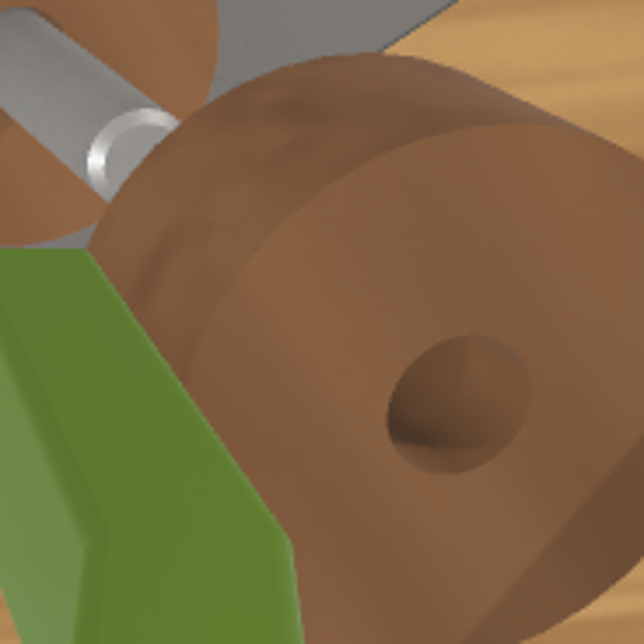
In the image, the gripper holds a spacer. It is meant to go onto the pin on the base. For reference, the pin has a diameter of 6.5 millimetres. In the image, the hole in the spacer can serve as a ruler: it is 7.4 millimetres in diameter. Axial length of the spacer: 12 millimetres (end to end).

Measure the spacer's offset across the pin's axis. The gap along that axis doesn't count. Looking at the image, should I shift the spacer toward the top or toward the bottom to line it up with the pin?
Shift it toward the top of the image.

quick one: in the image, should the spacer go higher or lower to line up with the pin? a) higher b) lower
a

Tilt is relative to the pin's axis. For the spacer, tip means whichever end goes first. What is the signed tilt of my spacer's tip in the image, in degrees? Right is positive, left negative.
-5.5°

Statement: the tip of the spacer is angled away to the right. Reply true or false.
false

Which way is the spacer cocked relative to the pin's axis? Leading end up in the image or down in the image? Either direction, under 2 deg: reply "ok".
ok
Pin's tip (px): (144, 163)
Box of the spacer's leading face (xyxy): [63, 51, 573, 554]
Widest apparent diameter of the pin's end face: 85 px
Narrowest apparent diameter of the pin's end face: 74 px
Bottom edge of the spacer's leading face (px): (285, 553)
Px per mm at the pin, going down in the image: 15.5
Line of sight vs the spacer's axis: 37.5 deg
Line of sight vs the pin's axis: 28.5 deg
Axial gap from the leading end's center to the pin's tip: 23 mm
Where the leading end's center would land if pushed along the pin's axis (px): (152, 172)
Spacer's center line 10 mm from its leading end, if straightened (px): (411, 385)
